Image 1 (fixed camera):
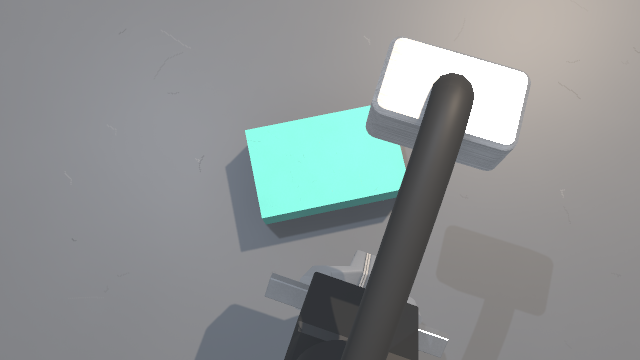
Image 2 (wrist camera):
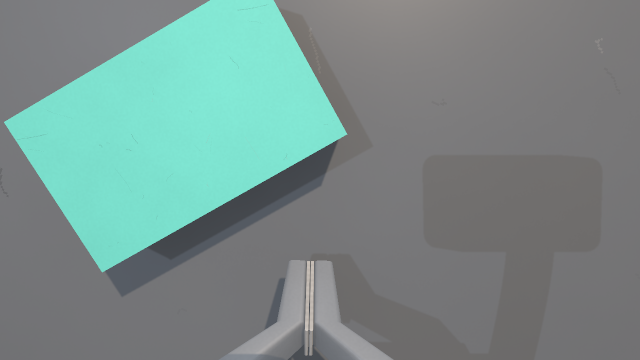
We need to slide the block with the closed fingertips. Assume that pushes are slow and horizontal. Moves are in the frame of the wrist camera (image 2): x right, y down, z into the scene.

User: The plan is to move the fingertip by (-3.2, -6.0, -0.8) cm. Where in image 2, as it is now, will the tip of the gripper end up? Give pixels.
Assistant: (206, 86)

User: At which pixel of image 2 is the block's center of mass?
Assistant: (192, 128)

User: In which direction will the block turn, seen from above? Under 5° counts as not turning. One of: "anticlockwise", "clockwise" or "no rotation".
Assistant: anticlockwise

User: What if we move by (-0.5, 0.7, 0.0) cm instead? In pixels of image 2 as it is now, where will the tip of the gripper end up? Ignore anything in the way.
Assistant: (295, 295)

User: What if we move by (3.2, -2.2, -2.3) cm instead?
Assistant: (424, 213)
